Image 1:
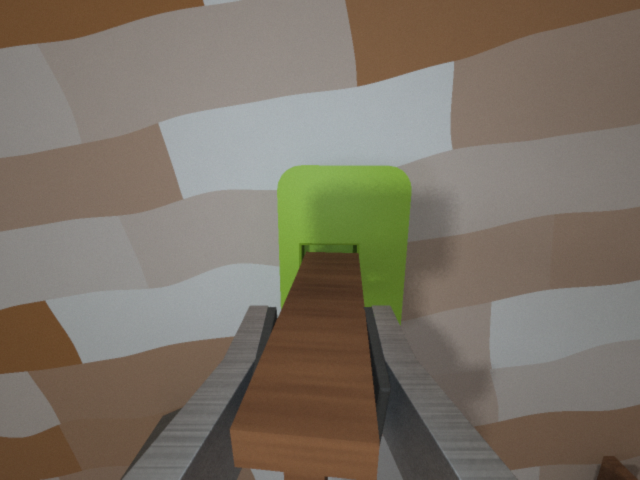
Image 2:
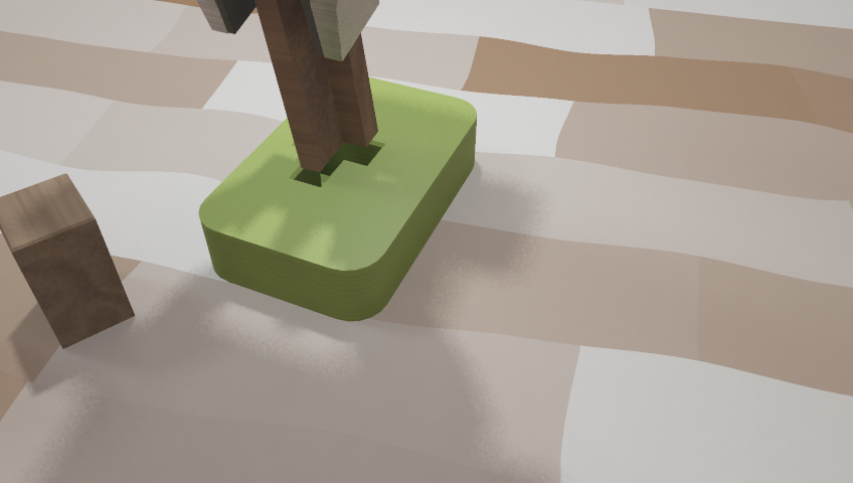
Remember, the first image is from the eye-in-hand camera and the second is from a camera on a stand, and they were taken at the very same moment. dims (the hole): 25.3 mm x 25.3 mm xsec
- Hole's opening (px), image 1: [328, 272]
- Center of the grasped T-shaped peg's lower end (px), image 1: [331, 276]
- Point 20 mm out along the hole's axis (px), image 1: [329, 290]
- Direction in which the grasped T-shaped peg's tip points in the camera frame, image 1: [0.10, -0.29, 0.95]
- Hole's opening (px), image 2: [327, 157]
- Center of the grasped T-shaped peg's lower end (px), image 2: [329, 147]
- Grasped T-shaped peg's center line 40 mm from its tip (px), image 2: [300, 27]
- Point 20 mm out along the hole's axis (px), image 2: [320, 101]
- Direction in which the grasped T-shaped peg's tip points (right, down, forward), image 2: [0.10, 0.70, 0.70]
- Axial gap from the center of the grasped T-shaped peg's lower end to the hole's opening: 4.5 mm
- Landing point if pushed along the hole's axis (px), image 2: [330, 159]
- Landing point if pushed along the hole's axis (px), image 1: [331, 272]
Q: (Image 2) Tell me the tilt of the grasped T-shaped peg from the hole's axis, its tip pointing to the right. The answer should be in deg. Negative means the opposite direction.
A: 6
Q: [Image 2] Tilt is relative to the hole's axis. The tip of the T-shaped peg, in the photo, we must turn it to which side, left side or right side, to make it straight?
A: left
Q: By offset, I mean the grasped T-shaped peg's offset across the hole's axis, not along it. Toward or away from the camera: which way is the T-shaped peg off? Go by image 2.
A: Toward the camera
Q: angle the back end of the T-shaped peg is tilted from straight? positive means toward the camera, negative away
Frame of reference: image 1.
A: -3°
